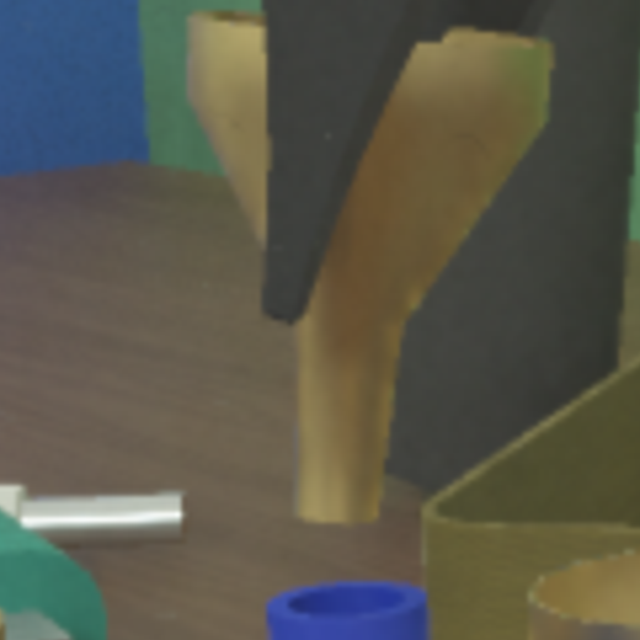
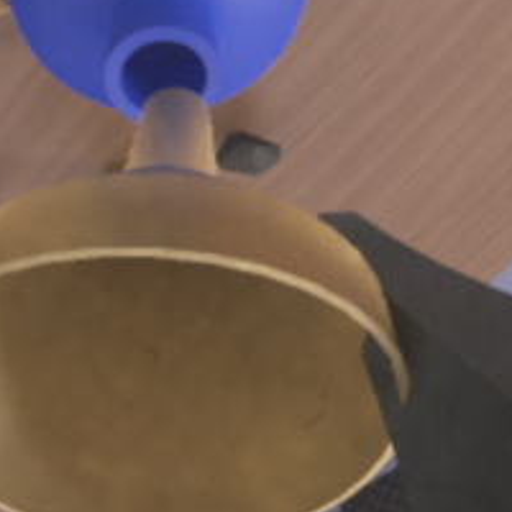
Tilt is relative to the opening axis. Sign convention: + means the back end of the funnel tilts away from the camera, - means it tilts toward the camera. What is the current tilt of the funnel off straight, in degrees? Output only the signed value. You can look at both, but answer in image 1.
+1.9
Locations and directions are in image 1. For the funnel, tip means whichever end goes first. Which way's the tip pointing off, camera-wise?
Toward the camera.
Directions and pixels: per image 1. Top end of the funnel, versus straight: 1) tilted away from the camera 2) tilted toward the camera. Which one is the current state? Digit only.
1
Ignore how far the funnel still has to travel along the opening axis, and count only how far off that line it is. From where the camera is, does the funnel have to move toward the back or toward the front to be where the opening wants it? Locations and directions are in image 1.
back
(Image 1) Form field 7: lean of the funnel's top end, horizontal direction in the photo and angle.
Right, 7.8°
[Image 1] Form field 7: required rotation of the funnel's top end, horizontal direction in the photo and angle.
Left, 7.8°
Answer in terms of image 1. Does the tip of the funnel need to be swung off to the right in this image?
Yes.
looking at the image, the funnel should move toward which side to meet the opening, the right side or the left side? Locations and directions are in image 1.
the right side
